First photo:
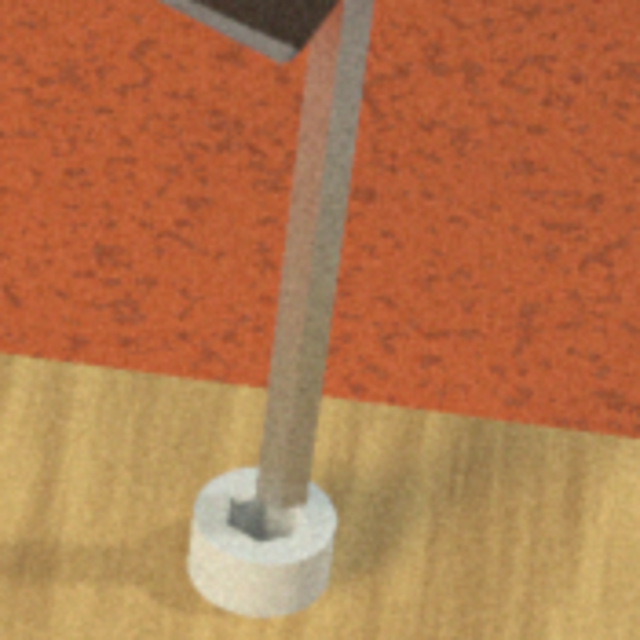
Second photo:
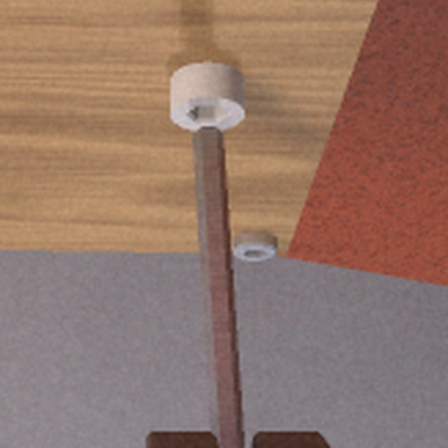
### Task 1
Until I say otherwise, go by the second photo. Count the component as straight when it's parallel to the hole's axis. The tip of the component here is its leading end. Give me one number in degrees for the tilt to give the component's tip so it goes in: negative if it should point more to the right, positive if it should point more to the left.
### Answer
-2.9°

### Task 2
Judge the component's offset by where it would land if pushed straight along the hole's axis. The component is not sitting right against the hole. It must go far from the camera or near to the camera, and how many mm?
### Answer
Near to the camera, by 0.8 mm.

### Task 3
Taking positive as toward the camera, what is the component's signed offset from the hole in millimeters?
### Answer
-0.8 mm
